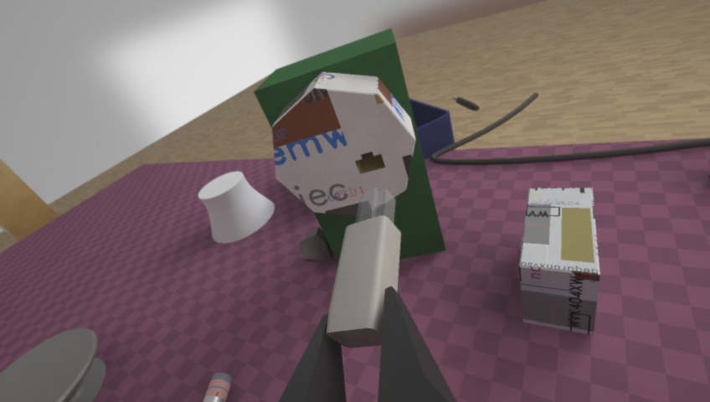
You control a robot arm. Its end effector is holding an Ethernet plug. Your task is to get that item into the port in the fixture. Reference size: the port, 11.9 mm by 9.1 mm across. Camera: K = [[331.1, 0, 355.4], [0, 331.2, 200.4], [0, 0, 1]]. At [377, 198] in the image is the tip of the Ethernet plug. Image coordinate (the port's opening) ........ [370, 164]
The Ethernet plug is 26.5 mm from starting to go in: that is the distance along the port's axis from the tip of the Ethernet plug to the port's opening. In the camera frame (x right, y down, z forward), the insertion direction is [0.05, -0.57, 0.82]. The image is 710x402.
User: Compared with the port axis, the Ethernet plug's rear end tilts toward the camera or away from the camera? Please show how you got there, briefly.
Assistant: Leading end at [377, 198]
50 mm back along its center line: [359, 332]
If it were straight, that would be at [378, 311]
The difference has a component of 26.0 px away from the camera
At about 2.37 px/mm, that's 26.0 / 2.37 = 11.0 mm
Its rear end leans asin(11.0 / 50) = 13° that way, so its leading end points toward the camera
Answer: away
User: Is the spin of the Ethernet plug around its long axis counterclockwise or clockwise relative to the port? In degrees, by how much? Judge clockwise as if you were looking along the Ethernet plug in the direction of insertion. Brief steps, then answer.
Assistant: Across its leading end, its midline runs from [364, 202] to [391, 193]
Matched to the port, that would run from [362, 200] to [392, 195]
So it's rolled about 14° counterclockwise
Answer: counterclockwise, 14°
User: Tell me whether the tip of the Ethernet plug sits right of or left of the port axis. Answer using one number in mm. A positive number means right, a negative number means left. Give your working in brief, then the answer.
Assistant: Leading end at [377, 198], port at [370, 164]
Gap along the axis ≈ 26.5 mm
Pushed straight in, it lands at [377, 163]
Its miss has a component of 7.1 px right
Scale that way ≈ 2.29 px/mm
Offset = 7.1 / 2.29 = 3.1 mm
Answer: 3.1
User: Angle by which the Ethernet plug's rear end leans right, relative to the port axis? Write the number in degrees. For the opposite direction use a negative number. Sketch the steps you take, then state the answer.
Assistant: Leading end at [377, 198]
50 mm back along its center line: [359, 332]
If it were straight, that would be at [378, 311]
The difference has a component of 19.5 px left
At about 3.86 px/mm, that's 19.5 / 3.86 = 5.1 mm
Its rear end leans asin(5.1 / 50) = 6° that way, so its leading end points right
Answer: -6
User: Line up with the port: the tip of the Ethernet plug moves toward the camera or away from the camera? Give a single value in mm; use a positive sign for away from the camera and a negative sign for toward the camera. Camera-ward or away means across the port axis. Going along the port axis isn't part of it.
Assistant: 0.2
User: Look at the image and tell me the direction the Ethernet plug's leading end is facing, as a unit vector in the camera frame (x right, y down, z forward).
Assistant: [0.14, -0.73, 0.67]
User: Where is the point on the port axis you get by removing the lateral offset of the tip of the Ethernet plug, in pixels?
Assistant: [369, 198]
